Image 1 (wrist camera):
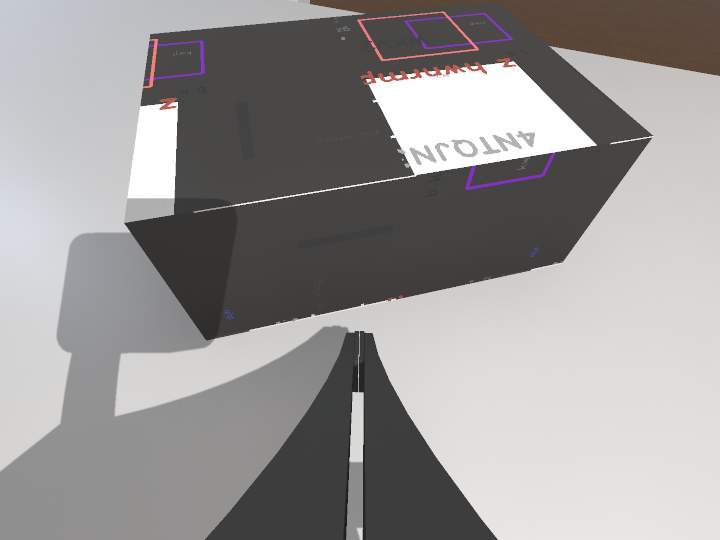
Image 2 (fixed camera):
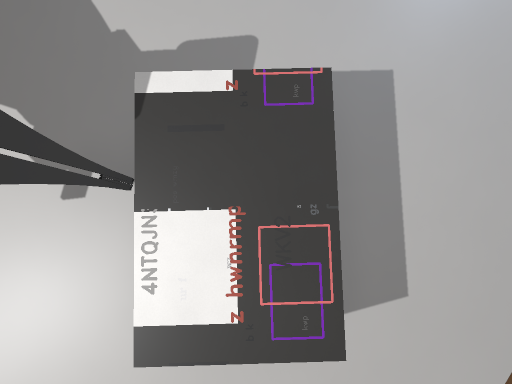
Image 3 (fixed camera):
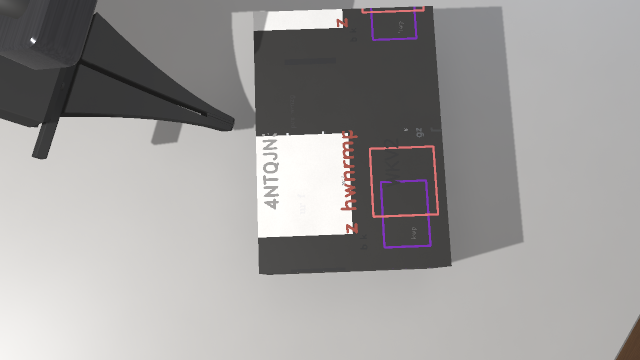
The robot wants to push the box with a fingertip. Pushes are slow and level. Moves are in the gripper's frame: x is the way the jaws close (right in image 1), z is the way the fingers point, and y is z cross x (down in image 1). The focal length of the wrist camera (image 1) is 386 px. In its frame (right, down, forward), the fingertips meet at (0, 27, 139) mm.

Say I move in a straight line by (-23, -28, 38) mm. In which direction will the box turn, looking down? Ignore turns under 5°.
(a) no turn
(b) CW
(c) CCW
b
